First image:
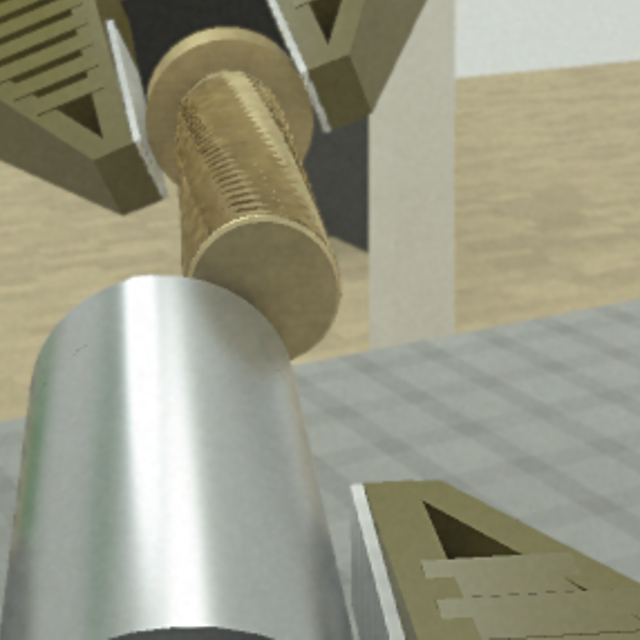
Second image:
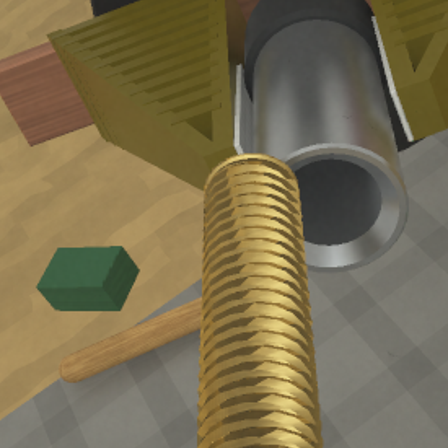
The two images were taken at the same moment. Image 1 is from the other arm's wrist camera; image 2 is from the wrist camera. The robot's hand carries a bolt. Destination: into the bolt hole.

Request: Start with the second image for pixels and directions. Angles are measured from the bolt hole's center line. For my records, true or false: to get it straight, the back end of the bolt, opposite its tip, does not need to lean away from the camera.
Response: True
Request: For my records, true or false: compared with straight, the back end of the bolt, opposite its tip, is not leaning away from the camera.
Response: False
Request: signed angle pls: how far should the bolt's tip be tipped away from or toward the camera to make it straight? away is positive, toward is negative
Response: +7°
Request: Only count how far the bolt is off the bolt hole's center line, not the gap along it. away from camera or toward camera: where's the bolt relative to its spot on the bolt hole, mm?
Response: toward camera, 4.7 mm
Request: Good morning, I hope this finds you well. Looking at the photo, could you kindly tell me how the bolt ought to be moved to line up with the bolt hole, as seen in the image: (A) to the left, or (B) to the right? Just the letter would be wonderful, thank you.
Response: B
